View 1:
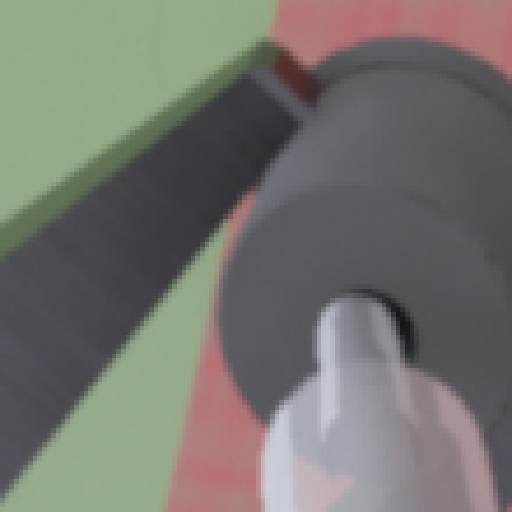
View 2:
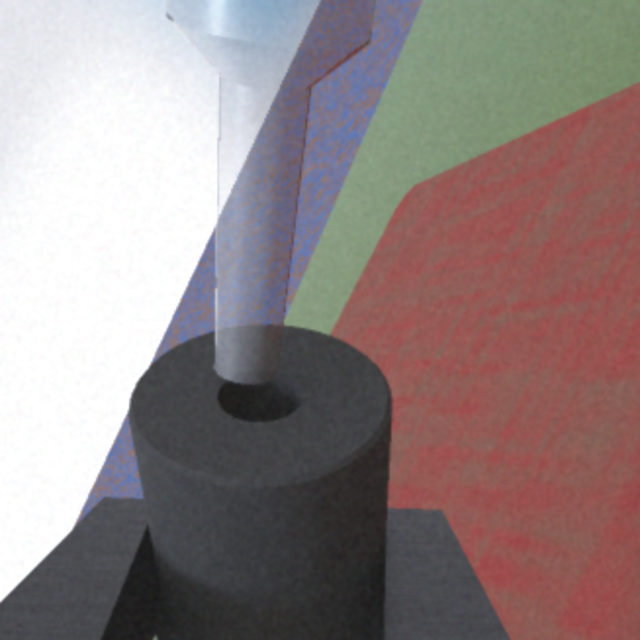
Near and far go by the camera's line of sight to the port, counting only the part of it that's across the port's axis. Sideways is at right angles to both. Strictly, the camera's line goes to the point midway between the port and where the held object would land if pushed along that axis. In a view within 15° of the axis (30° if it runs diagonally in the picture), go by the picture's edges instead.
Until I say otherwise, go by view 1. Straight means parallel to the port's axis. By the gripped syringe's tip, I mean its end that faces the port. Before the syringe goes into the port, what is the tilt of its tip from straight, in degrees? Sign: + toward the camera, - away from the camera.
-8°
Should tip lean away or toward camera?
toward
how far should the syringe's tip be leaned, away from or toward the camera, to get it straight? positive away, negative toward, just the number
-8°
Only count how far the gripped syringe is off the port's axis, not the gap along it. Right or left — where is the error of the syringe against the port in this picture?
Left
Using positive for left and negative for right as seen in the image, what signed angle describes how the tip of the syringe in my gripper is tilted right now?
9°
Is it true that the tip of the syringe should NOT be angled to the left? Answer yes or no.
yes
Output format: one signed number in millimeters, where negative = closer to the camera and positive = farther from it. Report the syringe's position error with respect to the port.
-0.9
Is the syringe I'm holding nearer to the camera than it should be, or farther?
It's nearer than it should be.
